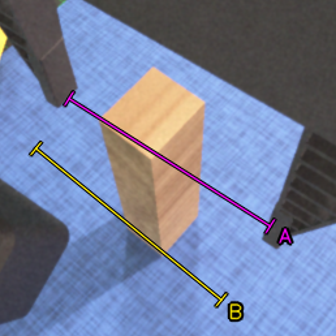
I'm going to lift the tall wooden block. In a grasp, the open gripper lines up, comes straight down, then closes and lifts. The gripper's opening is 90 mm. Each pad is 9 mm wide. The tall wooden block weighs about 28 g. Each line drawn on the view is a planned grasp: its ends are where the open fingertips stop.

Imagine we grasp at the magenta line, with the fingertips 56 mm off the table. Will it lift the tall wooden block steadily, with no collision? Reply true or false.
true
